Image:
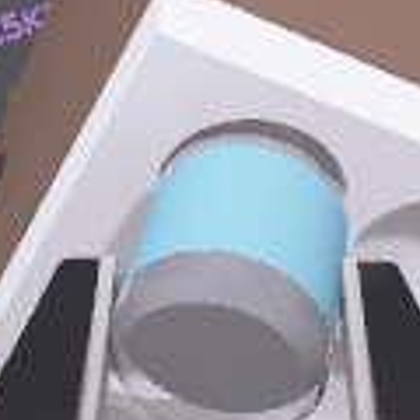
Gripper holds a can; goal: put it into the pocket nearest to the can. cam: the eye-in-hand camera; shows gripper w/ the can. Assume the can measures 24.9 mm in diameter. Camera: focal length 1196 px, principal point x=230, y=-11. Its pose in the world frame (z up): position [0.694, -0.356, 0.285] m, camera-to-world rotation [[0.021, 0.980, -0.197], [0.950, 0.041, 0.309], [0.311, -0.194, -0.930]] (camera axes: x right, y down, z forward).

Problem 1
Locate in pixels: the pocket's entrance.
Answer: x=250, y=198
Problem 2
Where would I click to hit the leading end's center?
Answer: x=254, y=203
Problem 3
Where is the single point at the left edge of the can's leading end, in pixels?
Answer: x=175, y=195
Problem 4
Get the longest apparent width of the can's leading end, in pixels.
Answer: 161 px
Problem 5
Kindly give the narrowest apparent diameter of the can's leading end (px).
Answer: 123 px
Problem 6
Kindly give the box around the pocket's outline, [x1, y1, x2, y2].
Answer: [153, 119, 346, 270]
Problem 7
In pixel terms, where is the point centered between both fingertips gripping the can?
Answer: x=228, y=275
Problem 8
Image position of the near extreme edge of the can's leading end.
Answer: x=253, y=138
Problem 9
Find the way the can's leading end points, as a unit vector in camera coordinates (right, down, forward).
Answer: [0.17, -0.49, 0.85]
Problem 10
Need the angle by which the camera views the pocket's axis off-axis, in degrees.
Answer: 40 deg
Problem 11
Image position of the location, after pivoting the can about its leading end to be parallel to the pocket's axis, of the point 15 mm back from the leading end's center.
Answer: x=255, y=286
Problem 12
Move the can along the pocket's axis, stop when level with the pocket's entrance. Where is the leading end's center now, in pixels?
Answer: x=253, y=171
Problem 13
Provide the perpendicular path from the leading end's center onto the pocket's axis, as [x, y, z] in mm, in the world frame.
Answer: [3.4, 0.4, -3.0]
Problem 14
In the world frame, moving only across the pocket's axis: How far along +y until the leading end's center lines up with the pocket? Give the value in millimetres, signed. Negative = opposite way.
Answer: +0.4
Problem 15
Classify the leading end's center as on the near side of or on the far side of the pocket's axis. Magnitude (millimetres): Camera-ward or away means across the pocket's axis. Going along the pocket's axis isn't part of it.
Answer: Near side, 4.5 mm
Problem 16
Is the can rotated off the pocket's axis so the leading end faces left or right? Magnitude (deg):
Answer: Right, 10 deg
